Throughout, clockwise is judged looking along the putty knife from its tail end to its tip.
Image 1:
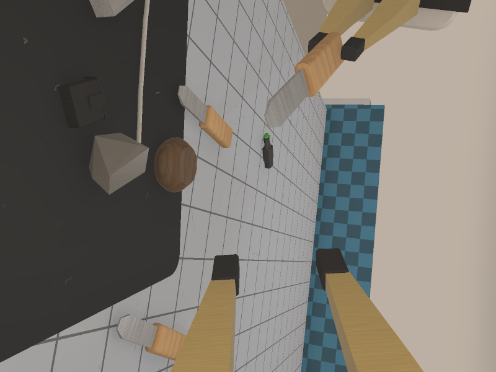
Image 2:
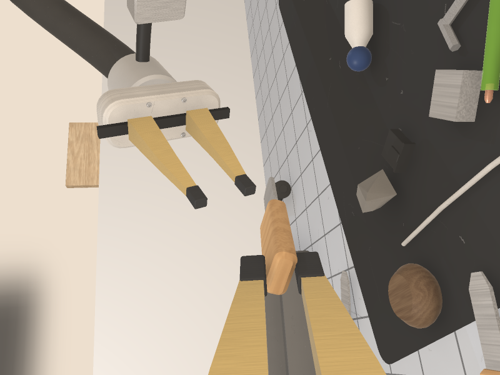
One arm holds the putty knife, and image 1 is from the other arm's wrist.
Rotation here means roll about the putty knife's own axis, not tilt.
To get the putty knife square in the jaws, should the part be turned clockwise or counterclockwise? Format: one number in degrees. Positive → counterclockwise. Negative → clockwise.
20

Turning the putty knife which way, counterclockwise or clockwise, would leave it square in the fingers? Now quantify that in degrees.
Counterclockwise, 20°
